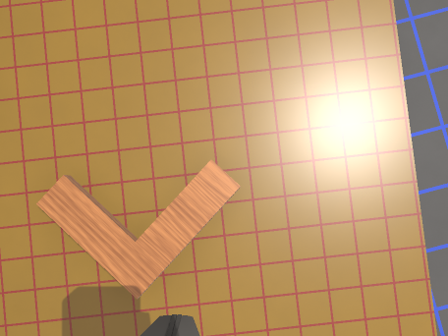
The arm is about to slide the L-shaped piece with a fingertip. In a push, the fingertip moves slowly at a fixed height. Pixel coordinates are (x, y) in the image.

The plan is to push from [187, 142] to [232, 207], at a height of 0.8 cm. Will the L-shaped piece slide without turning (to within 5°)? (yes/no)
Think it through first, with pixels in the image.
In the image, it goes mostly down.
The center of mass is at [141, 225].
The push's line passes right of the center of mass.
Pushing down, right of the center of mass, turns it clockwise.
Answer: no
